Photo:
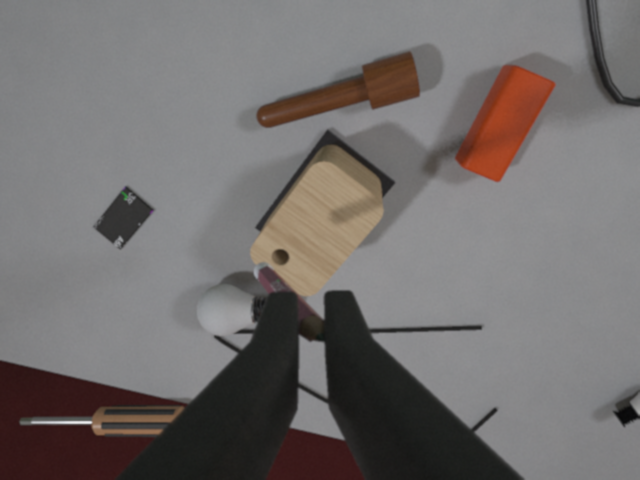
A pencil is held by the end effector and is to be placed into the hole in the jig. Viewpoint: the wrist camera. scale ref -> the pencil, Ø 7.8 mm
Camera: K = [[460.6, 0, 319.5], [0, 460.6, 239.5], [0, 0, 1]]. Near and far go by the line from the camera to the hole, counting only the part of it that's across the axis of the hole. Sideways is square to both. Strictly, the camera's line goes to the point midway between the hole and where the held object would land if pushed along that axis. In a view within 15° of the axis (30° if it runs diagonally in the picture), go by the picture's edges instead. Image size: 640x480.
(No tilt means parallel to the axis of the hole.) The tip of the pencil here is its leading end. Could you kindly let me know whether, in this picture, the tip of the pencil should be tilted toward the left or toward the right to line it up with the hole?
The tip should be tilted toward the right.

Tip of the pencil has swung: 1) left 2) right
1

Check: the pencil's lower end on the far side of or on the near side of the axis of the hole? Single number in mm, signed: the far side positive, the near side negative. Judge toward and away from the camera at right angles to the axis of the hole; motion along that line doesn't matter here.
-11.1

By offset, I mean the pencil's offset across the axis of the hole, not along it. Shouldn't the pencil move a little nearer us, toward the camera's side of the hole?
No

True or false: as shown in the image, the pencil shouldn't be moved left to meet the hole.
True

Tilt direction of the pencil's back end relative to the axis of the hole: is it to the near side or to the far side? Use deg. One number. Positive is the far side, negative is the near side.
-22

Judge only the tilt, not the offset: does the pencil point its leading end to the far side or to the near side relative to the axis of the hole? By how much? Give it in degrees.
22° to the far side

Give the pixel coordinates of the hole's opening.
(280, 257)

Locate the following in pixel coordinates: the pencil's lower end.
(262, 270)

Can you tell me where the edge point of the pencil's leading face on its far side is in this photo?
(260, 277)

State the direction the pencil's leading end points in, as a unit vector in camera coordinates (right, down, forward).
[-0.28, -0.13, 0.95]

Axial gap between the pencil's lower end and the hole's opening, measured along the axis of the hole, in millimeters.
41.2 mm

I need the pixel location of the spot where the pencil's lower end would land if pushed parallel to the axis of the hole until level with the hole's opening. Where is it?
(279, 235)

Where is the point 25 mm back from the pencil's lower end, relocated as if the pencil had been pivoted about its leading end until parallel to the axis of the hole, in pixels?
(248, 299)
